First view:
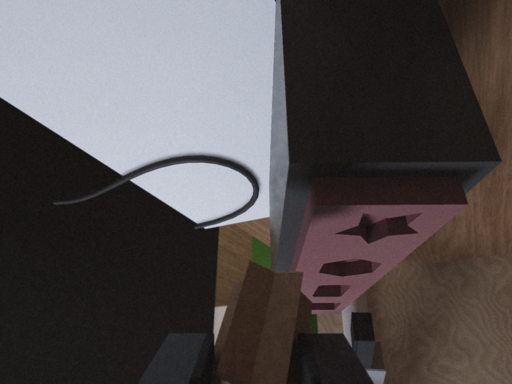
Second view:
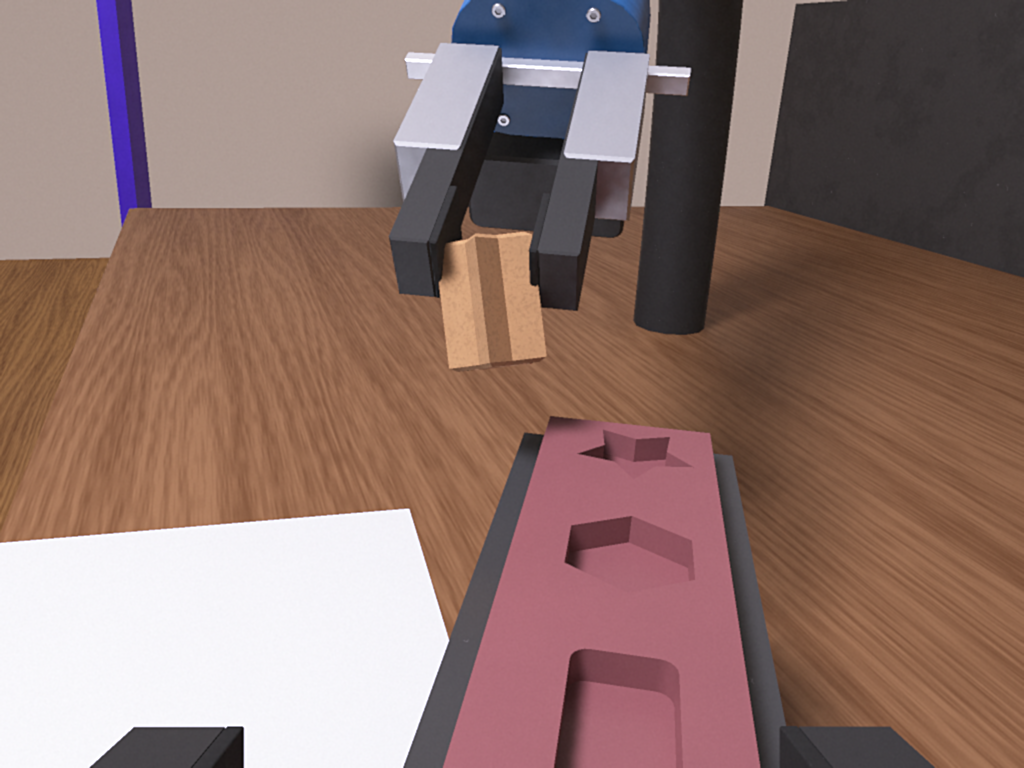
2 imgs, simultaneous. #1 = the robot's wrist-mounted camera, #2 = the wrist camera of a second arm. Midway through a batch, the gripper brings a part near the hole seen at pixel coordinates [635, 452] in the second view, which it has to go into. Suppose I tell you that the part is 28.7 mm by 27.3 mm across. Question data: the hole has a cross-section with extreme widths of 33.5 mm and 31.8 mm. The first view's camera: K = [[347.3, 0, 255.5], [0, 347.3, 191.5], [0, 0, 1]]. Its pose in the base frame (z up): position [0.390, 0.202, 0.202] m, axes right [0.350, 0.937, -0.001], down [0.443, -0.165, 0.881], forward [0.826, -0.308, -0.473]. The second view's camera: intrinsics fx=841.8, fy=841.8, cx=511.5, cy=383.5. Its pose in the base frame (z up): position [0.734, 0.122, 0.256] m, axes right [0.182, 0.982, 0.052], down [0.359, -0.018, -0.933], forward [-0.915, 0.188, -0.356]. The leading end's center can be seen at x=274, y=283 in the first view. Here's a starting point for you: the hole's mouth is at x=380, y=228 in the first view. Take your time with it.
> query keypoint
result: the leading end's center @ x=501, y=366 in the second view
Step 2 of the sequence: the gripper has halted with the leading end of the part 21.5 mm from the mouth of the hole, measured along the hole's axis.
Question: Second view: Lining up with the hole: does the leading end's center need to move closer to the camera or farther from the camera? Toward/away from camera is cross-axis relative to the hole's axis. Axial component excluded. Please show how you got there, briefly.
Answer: The second view: leading end at x=501, y=366, hole at x=635, y=452
The first view: leading end at x=274, y=283, hole at x=380, y=228
Let g be the gap along the axis, d the offset away from the second view's camera, and s the offset to the right in the second view
s ≈ -41.1 mm
In the second view it looks 20.0 mm out along the axis: 0.91 g + 0.42 d + 0.04 s = 20.0
In the first view it looks 14.2 mm out along the axis: 0.93 g - 0.34 d + 0.1 s = 14.2
Solving: g = 21.5 mm, d = 5.0 mm
So: Closer

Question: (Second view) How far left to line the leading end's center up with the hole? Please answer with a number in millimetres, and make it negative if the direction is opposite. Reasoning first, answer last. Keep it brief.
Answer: Leading end at x=501, y=366, hole at x=635, y=452
Gap along the axis ≈ 21.5 mm
Pushed straight in, it lands at x=497, y=433
Its miss has a component of 138.6 px left
Scale that way ≈ 3.37 px/mm
Offset = 138.6 / 3.37 = 41.1 mm
So: -41.1

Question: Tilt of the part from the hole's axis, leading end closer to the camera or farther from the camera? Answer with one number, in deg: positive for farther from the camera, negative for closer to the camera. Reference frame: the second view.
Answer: -20
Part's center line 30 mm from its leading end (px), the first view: x=254, y=372
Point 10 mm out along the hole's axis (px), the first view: x=385, y=253
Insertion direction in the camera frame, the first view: [0.00, -0.88, 0.47]
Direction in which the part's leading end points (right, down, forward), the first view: [0.23, -0.66, 0.72]
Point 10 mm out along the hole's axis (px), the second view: x=638, y=421
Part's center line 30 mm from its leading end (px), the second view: x=488, y=264
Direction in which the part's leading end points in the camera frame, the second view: [0.12, 0.99, 0.00]
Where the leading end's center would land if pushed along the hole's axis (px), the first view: x=272, y=226
